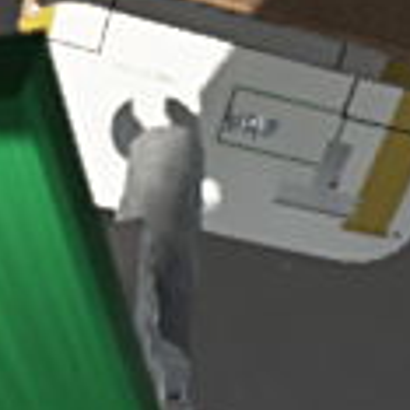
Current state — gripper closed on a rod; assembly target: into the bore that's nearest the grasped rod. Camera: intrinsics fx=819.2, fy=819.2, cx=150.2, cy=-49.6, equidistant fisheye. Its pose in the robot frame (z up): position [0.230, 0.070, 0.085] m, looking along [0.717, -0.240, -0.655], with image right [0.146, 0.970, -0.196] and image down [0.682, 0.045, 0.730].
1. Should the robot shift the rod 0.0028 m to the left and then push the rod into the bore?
Yes. It's already straight, so go ahead.

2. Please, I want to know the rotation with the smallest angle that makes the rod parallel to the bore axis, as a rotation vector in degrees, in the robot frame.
[-1, -1, 0]

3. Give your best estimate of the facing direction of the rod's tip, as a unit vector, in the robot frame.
[0.48, -0.15, -0.87]

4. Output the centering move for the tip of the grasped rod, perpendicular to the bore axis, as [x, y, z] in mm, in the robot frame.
[-1.2, -2.6, -0.2]

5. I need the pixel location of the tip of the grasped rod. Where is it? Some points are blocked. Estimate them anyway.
[167, 157]

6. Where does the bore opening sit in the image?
[154, 135]

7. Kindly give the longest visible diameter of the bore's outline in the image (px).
92

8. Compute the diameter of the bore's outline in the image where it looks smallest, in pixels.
79

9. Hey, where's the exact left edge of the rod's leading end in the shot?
[129, 152]

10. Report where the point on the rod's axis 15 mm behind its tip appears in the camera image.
[160, 206]

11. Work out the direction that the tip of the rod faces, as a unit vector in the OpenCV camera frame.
[0.09, -0.31, 0.94]

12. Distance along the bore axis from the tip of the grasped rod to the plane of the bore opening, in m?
0.0057 m

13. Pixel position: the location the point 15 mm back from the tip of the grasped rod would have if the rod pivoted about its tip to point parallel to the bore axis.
[162, 204]

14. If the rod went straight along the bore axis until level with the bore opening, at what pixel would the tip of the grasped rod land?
[169, 141]
